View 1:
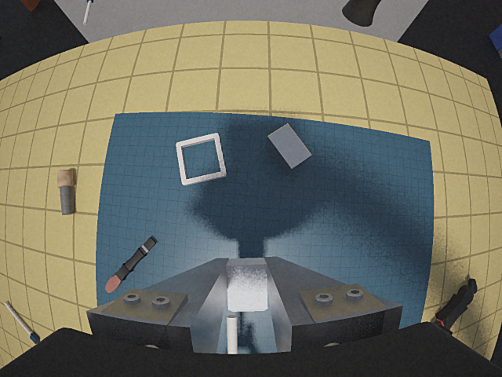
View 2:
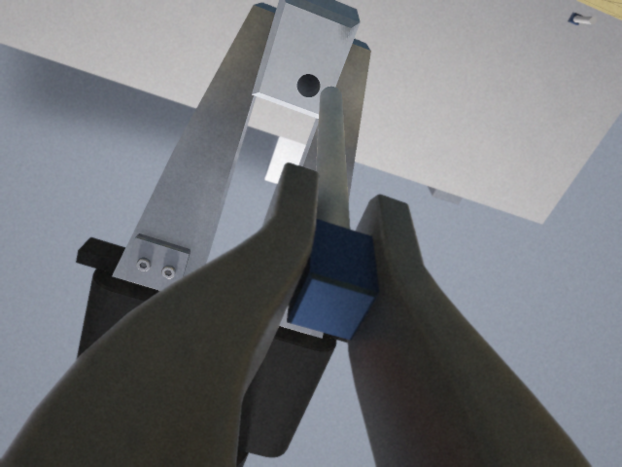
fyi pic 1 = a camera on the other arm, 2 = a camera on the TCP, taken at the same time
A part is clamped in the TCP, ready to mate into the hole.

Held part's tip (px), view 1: [231, 316]
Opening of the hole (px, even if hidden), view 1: [242, 307]
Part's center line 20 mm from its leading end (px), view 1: [232, 347]
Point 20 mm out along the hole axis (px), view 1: [243, 339]
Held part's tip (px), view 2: [331, 97]
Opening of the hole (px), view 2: [308, 85]
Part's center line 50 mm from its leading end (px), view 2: [331, 202]
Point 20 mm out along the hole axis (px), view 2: [304, 110]
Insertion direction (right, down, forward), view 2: [0.05, -0.53, 0.85]
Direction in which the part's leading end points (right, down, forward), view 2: [0.03, -0.57, 0.82]
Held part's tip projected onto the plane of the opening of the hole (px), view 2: [331, 91]
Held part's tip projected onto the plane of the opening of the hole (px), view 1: [231, 307]
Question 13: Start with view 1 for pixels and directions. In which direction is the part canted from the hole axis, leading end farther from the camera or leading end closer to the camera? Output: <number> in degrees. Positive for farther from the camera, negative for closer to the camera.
2
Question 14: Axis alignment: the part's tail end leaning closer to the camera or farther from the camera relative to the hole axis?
Closer
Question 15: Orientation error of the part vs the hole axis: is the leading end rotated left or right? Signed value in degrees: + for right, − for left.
2
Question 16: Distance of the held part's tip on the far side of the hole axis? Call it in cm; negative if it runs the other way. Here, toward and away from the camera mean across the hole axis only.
0.12
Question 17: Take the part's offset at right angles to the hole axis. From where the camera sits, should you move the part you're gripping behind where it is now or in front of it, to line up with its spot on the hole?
In front
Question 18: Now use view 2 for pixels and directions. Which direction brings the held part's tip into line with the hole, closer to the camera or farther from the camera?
Closer
